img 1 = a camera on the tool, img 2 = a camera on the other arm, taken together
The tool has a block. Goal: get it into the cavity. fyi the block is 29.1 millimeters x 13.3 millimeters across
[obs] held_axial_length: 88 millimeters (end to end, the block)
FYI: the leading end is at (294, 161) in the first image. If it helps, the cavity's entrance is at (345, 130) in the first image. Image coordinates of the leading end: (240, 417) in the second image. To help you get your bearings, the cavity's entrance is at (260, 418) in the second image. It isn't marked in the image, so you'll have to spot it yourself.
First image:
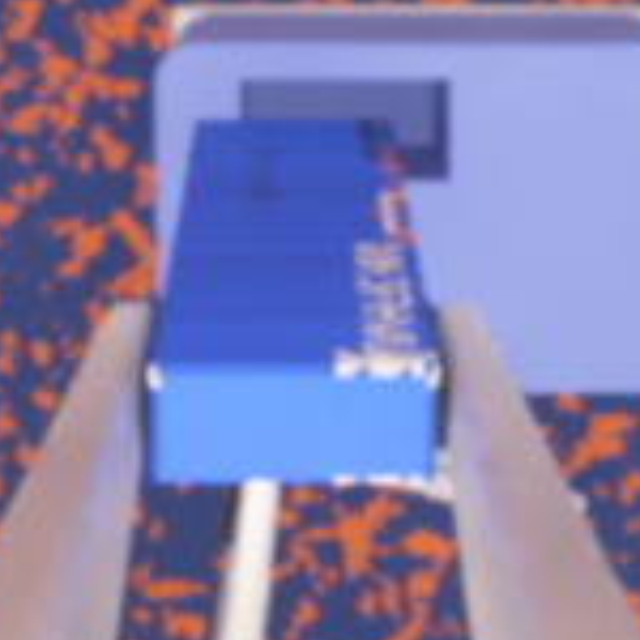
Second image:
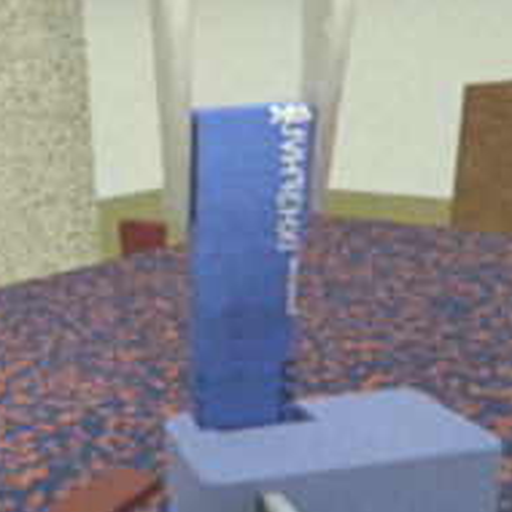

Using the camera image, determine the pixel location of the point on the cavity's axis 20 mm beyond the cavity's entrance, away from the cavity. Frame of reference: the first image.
(348, 153)

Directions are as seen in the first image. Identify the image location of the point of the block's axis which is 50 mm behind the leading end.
(294, 285)

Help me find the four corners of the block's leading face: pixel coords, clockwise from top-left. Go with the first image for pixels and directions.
(203, 124), (385, 124), (384, 196), (204, 196)

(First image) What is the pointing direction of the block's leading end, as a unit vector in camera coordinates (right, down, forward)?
[0.00, -0.28, 0.96]

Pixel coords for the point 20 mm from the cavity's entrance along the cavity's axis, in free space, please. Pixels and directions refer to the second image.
(259, 356)

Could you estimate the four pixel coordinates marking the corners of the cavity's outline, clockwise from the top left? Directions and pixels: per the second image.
(204, 416), (299, 404), (318, 420), (217, 433)

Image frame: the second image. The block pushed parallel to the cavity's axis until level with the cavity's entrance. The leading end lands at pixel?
(240, 425)

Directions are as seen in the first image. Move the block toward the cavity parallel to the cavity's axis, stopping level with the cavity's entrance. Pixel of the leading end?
(294, 157)

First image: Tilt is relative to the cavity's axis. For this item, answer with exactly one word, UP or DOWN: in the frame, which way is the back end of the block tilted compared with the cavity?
DOWN

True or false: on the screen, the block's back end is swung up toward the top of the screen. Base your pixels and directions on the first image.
False

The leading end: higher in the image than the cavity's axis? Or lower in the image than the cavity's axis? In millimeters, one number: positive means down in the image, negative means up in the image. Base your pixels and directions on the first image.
+4.3

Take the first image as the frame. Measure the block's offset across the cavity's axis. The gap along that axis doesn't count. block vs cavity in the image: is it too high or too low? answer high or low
low

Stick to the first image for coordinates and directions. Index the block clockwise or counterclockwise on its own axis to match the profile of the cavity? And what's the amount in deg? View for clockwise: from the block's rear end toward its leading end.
0°

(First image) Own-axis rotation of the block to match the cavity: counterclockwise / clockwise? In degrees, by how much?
0°
